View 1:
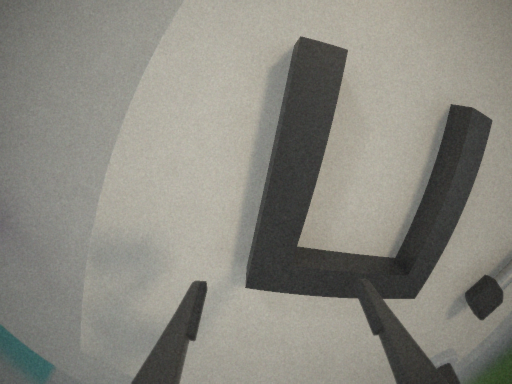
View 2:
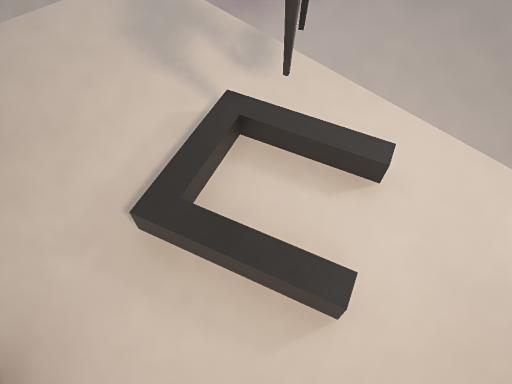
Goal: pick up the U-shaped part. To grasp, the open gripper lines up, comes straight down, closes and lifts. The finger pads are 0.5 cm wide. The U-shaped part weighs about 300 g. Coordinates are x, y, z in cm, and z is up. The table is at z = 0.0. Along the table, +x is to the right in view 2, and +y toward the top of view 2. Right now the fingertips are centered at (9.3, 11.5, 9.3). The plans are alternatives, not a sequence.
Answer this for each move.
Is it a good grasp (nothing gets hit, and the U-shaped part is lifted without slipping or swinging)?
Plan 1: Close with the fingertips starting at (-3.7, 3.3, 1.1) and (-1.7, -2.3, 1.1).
No.
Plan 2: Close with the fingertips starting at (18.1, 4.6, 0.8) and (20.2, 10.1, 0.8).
No.
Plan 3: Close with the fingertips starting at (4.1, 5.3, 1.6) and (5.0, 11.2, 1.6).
No.
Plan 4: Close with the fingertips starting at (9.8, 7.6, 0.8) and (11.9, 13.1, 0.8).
Yes.
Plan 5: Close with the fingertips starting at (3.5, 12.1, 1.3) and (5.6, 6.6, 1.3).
No.
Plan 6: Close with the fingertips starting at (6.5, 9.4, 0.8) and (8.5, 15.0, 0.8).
Yes.
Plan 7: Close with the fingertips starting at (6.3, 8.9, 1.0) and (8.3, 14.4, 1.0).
Yes.
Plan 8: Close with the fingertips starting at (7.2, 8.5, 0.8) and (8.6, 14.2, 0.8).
Yes.
